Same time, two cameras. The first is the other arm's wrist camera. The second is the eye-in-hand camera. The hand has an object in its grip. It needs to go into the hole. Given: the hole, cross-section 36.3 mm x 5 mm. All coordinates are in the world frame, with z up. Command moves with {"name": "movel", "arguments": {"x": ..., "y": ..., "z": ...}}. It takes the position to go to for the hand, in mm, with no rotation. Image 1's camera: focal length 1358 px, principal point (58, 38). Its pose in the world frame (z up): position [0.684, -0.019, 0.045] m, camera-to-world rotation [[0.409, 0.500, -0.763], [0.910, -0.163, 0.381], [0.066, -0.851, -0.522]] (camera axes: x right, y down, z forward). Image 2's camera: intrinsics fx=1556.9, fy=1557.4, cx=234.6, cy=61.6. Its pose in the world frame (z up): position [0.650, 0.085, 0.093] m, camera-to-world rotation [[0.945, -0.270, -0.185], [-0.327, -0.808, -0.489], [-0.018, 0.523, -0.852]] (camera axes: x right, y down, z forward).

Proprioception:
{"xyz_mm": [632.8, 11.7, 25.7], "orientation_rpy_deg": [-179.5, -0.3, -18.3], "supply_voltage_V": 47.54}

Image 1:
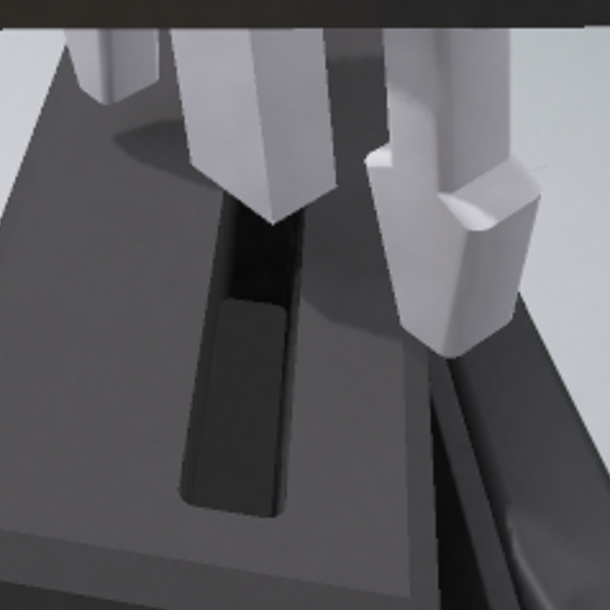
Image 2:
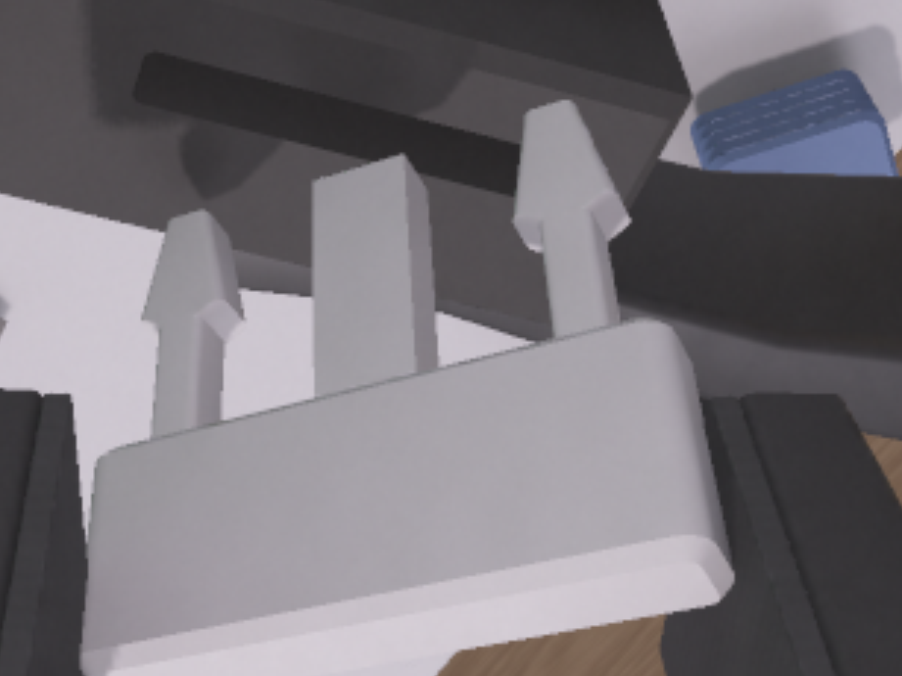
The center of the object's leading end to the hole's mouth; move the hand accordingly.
{"name": "movel", "arguments": {"x": 633.1, "y": 12.1, "z": 20.3}}

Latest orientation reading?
[-179.5, -0.3, -18.3]
